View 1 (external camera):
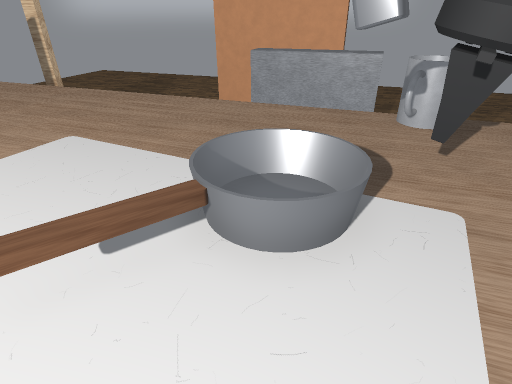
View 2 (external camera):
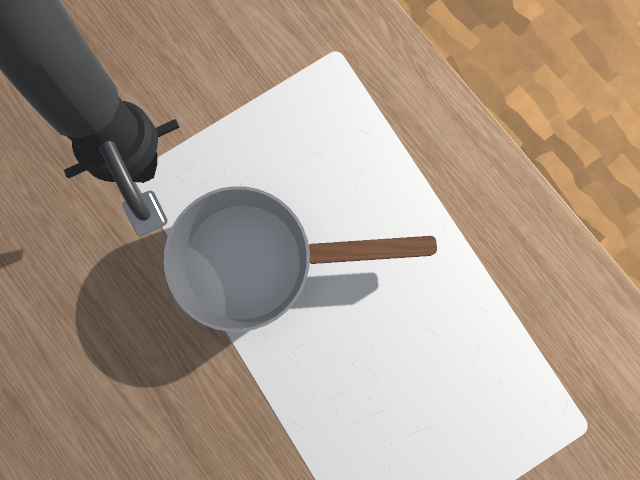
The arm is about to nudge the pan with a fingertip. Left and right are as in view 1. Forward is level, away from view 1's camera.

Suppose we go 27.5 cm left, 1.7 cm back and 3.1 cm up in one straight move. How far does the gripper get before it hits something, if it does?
All the way
